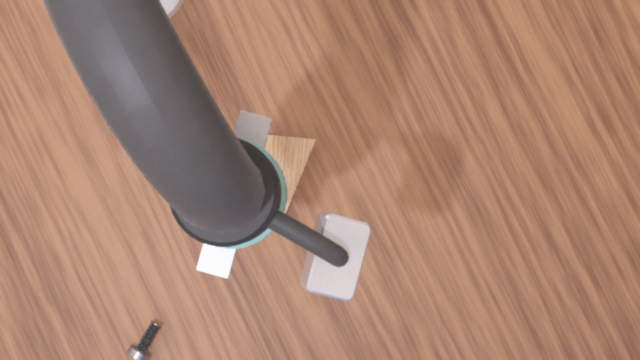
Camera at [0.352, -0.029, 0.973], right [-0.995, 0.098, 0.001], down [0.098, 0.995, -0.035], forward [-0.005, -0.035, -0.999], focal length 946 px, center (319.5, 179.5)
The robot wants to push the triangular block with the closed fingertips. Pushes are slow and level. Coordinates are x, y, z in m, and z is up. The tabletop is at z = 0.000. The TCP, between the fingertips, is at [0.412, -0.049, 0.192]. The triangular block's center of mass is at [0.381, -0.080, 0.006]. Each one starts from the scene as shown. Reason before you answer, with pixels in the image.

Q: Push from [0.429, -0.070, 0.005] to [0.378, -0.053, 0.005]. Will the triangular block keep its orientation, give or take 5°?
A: Center of mass: [286, 167]
Path: [240, 180] to [291, 193]
Looking along the push, its line passes 0.024 m right of the center of mass.
Pushing on the right turns it counterclockwise.
Answer: No.

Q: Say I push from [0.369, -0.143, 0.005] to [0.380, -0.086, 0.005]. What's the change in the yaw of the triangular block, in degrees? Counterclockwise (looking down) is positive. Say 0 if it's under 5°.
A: Center of mass: [286, 167]
Path: [291, 104] to [286, 161]
The line of the push goes through the center of mass.
That leaves almost no lever to turn it.
Answer: 0

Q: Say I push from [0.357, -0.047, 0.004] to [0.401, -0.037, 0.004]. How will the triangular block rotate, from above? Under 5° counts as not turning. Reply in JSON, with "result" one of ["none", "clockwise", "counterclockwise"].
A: Center of mass: [286, 167]
Path: [312, 196] to [271, 210]
Looking along the push, its line passes 0.037 m left of the center of mass.
Pushing on the left turns it clockwise.
Answer: {"result": "clockwise"}

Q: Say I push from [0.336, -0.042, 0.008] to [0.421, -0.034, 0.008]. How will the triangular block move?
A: Center of mass: [286, 167]
Path: [333, 199] to [251, 215]
Looking along the push, its line passes 0.041 m left of the center of mass.
Pushing on the left turns it clockwise.
Answer: It slides, and turns clockwise by about 30° (seen from above).

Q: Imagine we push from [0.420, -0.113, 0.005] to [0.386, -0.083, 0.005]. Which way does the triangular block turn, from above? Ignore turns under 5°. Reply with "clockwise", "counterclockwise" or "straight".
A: Center of mass: [286, 167]
Path: [244, 138] to [280, 164]
Looking along the push, its line passes 0.001 m right of the center of mass.
The fingertip meets that side 47° from head-on, so it slides along it, and the force ends up left of the center of mass.
That turns it clockwise.
Answer: clockwise
